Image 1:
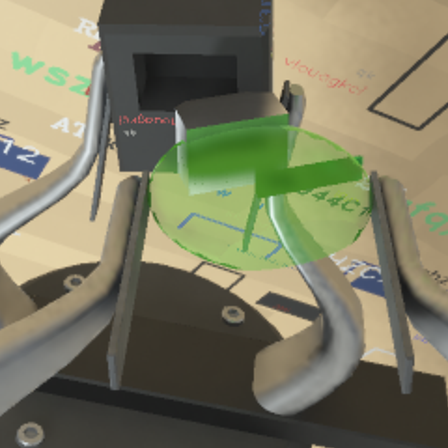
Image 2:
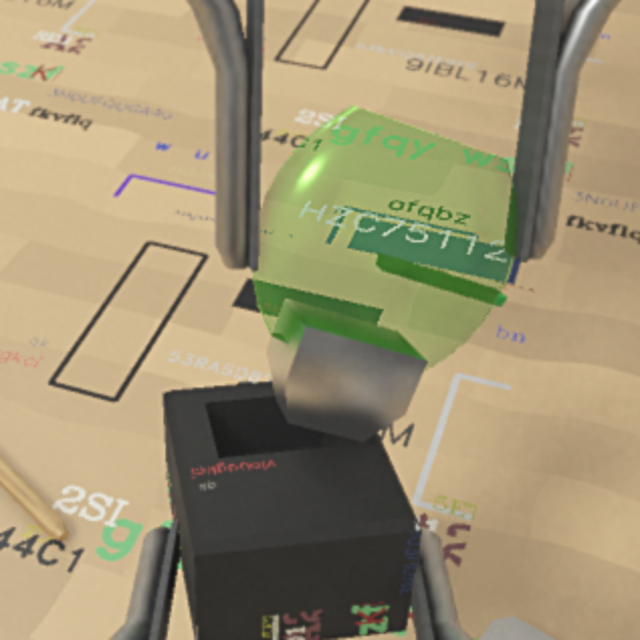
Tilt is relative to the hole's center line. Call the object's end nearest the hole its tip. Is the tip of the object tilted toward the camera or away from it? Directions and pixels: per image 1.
away

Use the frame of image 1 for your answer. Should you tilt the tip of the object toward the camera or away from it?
toward

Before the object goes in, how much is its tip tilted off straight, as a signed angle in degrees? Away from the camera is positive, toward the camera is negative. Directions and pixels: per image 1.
+16°

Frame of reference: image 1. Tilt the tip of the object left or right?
Right

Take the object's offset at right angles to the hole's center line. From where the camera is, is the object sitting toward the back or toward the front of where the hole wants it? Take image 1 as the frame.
back

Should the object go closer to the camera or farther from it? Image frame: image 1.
Closer

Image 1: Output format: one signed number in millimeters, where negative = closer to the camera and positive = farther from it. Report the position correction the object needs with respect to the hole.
-3

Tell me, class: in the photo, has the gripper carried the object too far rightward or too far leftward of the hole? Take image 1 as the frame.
It has carried it too far rightward.

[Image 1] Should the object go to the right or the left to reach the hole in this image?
The left

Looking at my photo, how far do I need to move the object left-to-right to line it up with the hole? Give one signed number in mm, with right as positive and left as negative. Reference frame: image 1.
-5 mm
